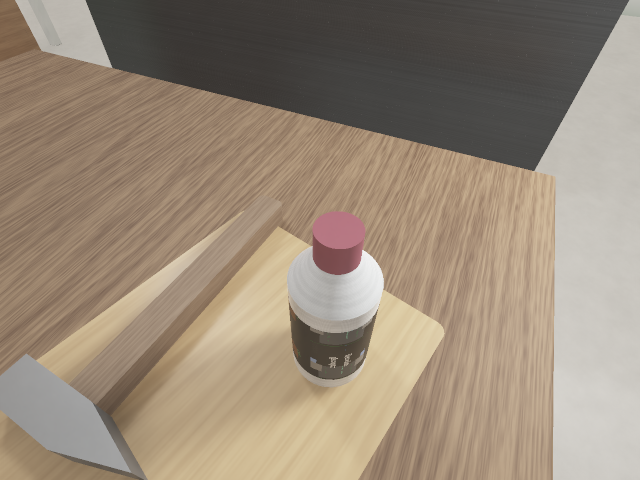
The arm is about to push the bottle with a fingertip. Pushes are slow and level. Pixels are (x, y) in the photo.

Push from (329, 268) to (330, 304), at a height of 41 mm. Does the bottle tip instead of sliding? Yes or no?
No

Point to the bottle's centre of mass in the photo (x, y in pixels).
(332, 312)
